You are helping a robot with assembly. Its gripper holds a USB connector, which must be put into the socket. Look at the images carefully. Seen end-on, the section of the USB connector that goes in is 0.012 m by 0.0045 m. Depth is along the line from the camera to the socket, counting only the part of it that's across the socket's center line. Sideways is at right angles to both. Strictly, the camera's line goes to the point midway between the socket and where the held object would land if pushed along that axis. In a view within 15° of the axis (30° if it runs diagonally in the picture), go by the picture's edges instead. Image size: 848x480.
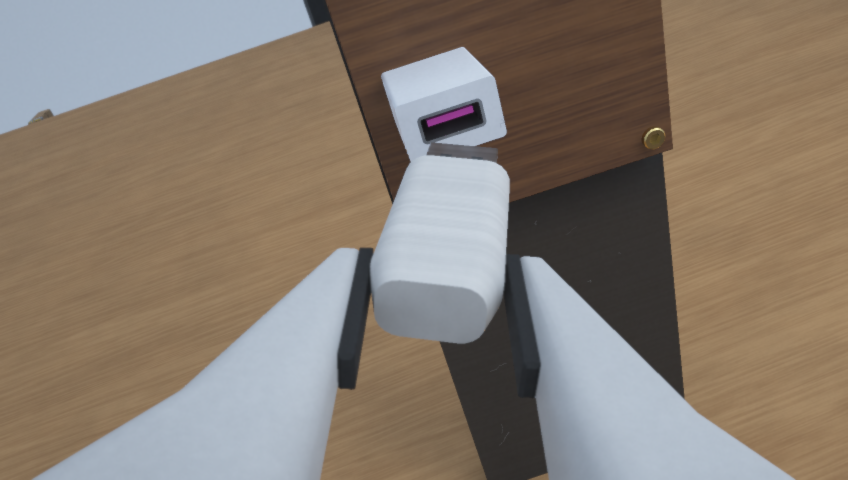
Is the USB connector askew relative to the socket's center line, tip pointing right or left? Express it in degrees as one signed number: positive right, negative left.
15.8
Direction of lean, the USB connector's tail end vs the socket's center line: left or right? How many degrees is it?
Left, 15.8°
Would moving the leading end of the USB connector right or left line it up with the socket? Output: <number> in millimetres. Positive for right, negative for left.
1.6
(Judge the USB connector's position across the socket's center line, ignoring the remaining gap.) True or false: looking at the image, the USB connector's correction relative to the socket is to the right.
True
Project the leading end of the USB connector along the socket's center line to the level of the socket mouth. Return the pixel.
[444, 125]
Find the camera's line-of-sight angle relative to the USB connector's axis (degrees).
23.8°
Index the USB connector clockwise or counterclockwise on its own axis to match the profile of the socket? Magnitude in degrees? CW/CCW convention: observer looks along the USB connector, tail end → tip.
Counterclockwise, 17.9°
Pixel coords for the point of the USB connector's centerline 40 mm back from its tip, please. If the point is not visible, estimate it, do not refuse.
[435, 284]
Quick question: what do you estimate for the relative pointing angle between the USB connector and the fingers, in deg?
6.6°
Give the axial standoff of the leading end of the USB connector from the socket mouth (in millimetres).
17.3 mm
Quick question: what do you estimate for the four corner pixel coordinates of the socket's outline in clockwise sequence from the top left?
[419, 120], [478, 101], [483, 123], [426, 141]
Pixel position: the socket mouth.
[452, 121]
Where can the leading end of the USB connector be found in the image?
[463, 156]
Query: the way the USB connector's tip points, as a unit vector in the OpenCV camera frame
[0.14, -0.51, 0.85]
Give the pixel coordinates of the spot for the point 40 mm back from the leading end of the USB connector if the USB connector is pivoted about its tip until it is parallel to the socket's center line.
[532, 274]
